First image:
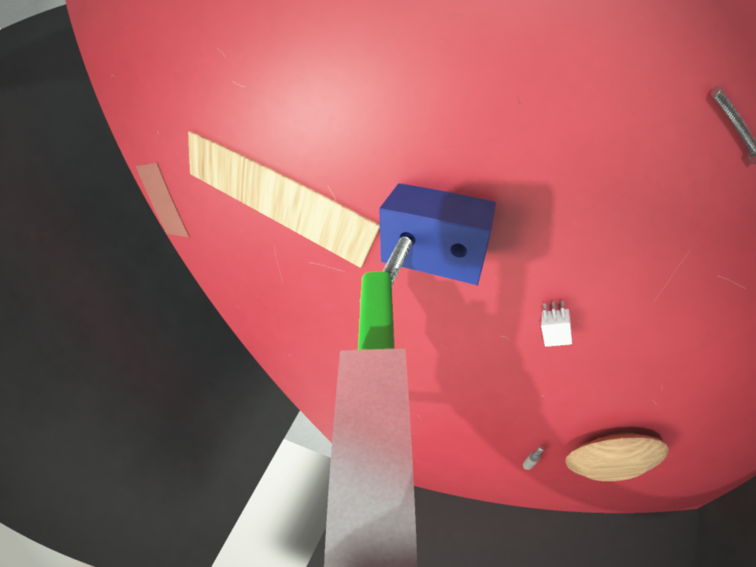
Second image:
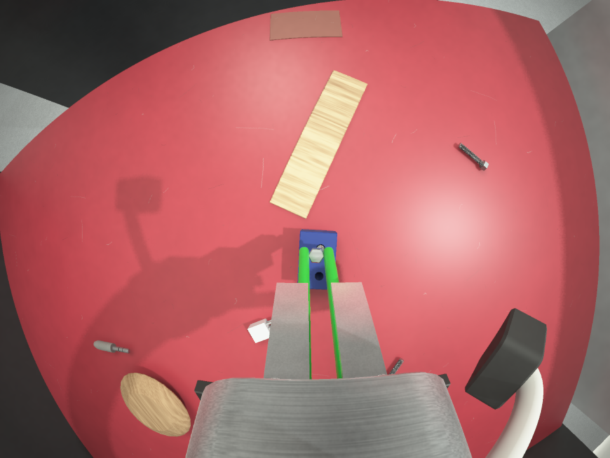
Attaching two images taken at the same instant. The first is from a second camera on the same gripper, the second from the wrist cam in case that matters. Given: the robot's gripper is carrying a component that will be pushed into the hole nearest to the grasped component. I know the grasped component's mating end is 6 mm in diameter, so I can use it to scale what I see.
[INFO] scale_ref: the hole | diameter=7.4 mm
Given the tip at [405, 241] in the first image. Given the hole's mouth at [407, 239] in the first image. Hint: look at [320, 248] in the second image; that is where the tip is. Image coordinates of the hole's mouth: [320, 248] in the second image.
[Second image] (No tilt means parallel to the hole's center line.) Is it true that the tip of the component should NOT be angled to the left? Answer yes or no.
no
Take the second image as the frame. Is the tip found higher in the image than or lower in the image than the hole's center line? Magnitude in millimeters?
0 mm
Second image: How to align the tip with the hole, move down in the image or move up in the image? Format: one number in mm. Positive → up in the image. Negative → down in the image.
0
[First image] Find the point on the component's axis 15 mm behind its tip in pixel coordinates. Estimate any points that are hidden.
[393, 265]
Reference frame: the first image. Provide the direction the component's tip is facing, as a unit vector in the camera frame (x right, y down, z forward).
[0.38, -0.72, 0.59]
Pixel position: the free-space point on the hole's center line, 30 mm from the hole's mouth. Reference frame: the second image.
[321, 254]
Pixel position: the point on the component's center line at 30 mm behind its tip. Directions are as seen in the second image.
[317, 254]
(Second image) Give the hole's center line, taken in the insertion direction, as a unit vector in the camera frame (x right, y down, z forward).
[0.05, -0.06, 1.00]
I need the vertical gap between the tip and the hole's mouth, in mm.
2 mm
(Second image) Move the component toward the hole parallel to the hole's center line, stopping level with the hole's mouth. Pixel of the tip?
[320, 248]
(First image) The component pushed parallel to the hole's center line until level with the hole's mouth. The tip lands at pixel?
[407, 239]
